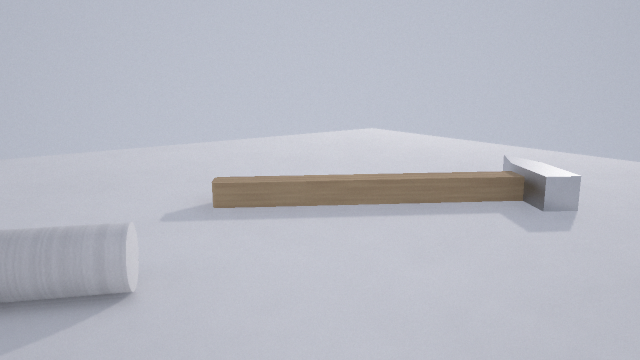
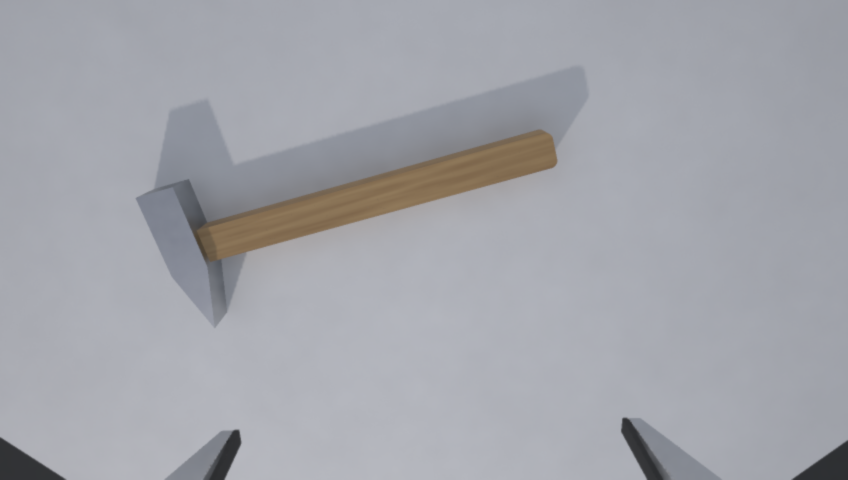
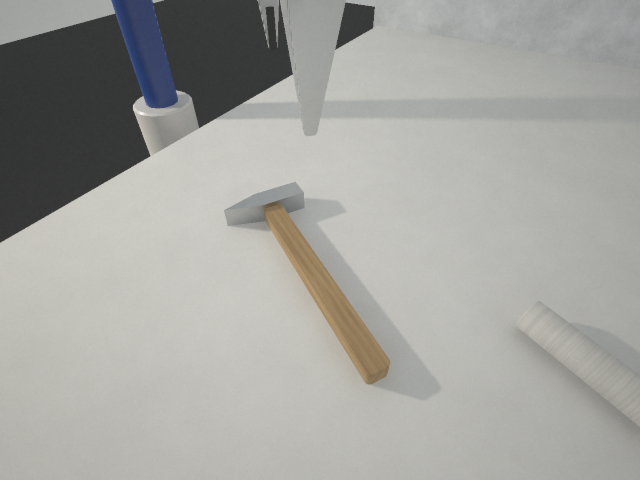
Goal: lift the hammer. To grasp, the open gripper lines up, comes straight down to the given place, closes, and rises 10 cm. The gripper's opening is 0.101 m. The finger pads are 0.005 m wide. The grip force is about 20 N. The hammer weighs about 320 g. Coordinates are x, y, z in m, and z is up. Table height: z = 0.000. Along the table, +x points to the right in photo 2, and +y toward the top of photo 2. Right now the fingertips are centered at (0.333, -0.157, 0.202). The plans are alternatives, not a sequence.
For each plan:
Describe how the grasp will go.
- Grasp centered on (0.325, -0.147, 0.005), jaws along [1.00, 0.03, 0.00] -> A finger hits the hammer on the way in.
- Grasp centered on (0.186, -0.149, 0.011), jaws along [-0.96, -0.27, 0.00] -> It's held firmly, and lifts cleanly.
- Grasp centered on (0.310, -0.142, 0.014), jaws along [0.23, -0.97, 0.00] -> It swings in the fingers, since they grip too far from its center of mass.
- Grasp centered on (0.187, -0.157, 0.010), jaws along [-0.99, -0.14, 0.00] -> A finger hits the hammer on the way in.
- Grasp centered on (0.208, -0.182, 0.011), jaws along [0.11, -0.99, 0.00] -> It's held firmly, and lifts cleanly.
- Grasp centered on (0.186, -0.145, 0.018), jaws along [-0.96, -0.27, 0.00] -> It's held firmly, and lifts cleanly.
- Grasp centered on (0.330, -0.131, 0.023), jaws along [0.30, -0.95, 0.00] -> The fingers miss it, and close on air.
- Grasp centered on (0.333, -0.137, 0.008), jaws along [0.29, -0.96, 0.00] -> It swings in the fingers, since they grip too far from its center of mass.
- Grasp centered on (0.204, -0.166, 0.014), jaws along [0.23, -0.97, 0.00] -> It's held firmly, and lifts cleanly.
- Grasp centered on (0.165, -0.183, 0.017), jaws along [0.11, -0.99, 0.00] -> The fingers miss it, and close on air.
